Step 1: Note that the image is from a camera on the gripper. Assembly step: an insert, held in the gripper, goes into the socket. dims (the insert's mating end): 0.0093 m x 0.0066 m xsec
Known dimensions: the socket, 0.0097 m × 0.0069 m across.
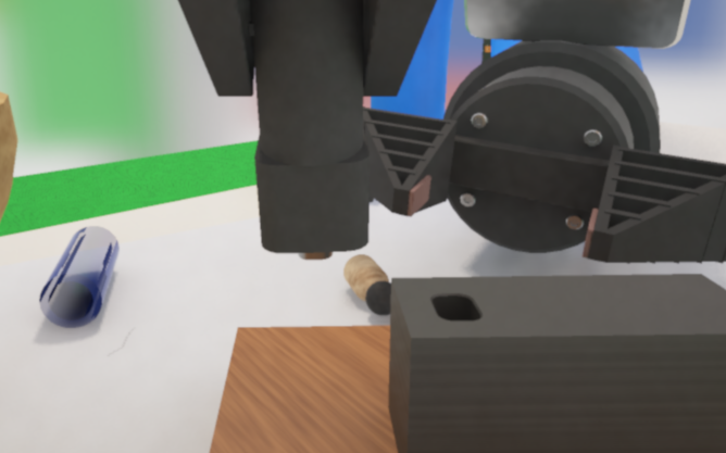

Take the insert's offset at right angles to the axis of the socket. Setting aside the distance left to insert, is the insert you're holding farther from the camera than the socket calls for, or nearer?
Farther
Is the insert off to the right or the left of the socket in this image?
The left
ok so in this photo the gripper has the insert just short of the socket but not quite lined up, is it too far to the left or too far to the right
too far to the left
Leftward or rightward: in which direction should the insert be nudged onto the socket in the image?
Rightward
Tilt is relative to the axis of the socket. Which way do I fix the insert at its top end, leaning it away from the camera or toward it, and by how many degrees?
Away from the camera, 9°
